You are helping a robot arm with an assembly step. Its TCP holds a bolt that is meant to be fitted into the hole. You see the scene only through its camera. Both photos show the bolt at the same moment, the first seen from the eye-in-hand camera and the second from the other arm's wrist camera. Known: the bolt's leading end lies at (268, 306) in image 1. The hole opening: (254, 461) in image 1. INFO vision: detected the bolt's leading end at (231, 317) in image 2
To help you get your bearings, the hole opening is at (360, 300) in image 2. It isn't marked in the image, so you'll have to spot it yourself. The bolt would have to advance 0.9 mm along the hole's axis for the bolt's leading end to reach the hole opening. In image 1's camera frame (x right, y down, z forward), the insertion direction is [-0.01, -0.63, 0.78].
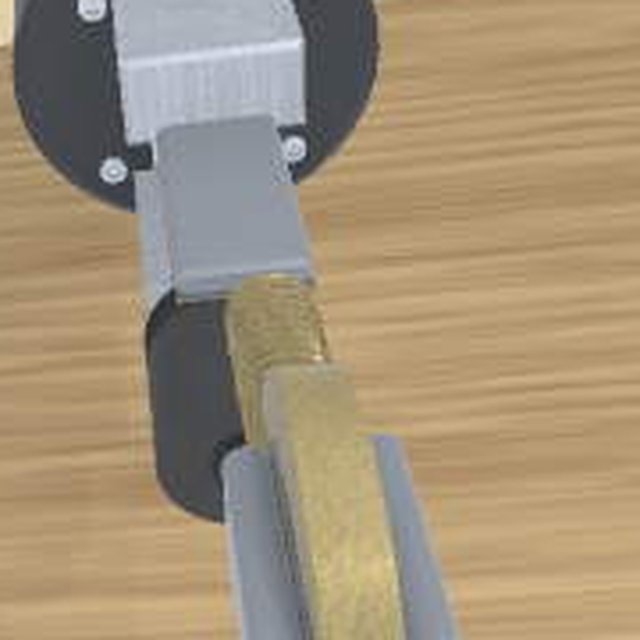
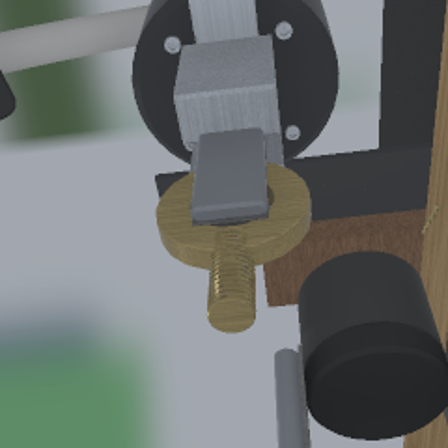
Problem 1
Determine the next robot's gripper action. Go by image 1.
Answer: Move the bolt 5 mm to the left and 25 mm away from the viewer. Then guide it straight in.
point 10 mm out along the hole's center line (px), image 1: (265, 525)
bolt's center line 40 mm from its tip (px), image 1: (334, 615)
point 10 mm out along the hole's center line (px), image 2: (353, 266)
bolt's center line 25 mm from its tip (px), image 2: (233, 240)
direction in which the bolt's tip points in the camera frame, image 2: [0.00, 0.66, -0.75]
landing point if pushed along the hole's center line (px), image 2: (231, 320)
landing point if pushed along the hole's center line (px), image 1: (267, 301)
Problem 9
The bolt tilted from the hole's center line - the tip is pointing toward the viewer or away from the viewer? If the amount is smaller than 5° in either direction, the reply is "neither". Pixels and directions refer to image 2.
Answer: neither
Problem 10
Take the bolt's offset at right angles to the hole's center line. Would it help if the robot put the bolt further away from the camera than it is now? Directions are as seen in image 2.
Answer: No
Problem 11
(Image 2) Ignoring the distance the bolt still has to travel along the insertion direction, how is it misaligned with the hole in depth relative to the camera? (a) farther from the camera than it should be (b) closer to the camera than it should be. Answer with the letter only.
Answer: a
